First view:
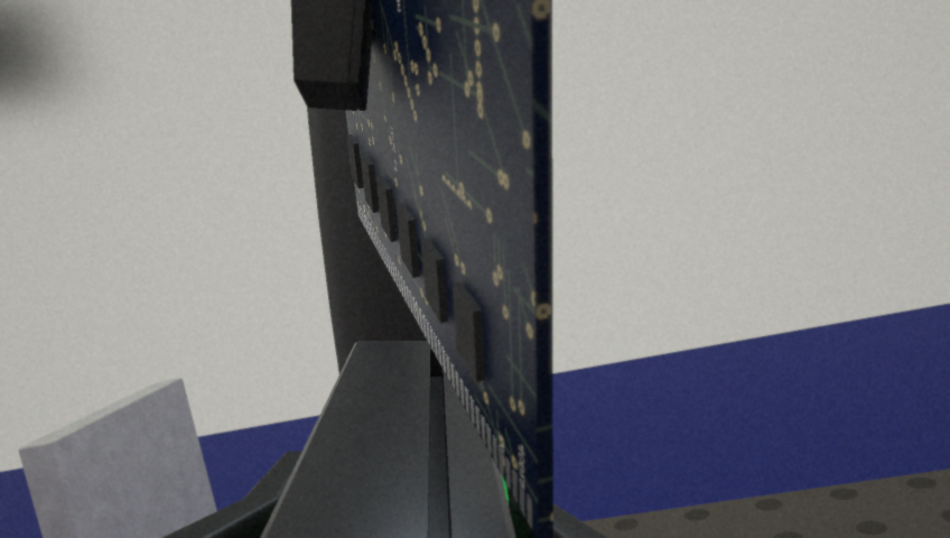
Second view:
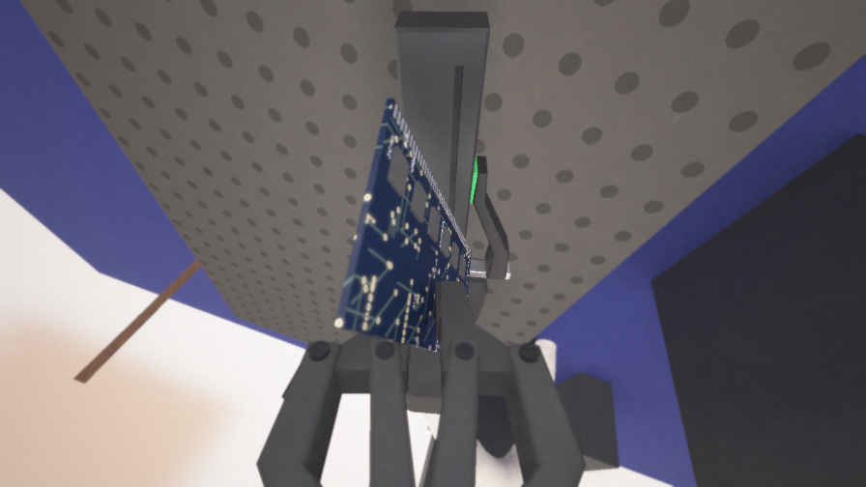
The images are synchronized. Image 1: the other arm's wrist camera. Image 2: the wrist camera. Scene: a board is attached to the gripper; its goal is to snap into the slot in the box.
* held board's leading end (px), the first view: [420, 319]
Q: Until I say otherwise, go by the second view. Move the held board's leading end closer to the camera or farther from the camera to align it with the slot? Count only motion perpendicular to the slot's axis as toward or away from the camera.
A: farther
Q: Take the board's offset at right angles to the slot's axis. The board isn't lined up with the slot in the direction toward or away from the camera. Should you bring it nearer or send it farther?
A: Farther
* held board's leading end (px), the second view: [445, 203]
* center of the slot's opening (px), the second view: [452, 194]
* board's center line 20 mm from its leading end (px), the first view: [409, 197]
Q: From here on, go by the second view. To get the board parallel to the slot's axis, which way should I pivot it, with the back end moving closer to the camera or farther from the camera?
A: closer
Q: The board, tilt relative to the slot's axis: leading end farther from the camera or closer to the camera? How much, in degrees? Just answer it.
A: 18° closer
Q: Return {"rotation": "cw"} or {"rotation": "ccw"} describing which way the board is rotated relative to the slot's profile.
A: {"rotation": "ccw"}
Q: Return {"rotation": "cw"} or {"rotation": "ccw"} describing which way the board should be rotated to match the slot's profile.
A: {"rotation": "cw"}
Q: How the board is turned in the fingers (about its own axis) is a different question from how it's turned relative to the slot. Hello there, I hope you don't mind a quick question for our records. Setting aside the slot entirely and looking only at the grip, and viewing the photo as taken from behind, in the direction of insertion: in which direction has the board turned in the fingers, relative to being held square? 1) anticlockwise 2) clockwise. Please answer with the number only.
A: 1
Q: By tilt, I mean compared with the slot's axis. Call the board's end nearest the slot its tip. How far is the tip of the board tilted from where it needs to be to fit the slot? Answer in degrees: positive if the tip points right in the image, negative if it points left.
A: +4°
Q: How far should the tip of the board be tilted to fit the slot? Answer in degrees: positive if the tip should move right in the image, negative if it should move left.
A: -4°
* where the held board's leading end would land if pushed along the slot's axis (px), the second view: [446, 178]
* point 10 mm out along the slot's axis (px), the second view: [451, 211]
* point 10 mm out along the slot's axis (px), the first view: [437, 356]
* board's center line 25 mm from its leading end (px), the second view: [437, 269]
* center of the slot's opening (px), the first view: [437, 423]
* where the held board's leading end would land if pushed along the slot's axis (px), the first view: [420, 407]
